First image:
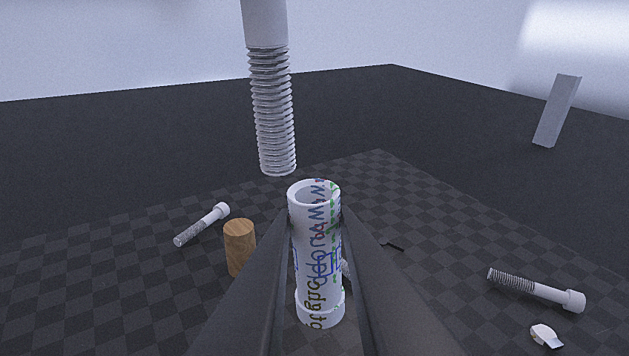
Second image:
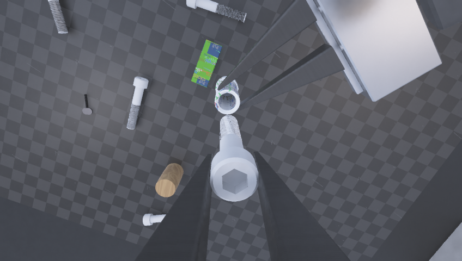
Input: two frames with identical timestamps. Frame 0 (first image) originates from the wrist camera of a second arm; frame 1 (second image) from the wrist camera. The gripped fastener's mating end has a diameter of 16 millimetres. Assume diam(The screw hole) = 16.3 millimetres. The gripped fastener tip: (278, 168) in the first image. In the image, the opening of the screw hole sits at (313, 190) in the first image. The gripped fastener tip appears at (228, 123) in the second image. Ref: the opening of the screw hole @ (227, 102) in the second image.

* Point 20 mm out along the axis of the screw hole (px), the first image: (310, 147)
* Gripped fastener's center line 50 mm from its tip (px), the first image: (267, 47)
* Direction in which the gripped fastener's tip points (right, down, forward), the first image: [0.02, 0.86, 0.52]
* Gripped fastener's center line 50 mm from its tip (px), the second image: (230, 143)
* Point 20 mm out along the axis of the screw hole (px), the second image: (227, 108)
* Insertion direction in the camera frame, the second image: [-0.02, -0.35, 0.93]
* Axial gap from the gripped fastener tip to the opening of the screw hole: 7.1 mm
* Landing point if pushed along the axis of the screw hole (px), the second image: (228, 120)
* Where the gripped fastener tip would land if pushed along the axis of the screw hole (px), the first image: (280, 182)
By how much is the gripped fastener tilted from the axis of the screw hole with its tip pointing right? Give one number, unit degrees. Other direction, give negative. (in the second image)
-1
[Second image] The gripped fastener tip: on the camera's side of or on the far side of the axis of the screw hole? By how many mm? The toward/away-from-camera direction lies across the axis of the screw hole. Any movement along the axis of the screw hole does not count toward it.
Far side, 17.5 mm
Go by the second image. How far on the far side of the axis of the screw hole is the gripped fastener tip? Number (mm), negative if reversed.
17.5
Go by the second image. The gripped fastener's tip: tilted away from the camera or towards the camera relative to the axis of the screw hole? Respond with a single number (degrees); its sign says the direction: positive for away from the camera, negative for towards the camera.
3
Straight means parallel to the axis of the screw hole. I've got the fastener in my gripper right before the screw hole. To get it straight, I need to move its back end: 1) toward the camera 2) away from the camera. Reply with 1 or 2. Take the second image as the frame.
2
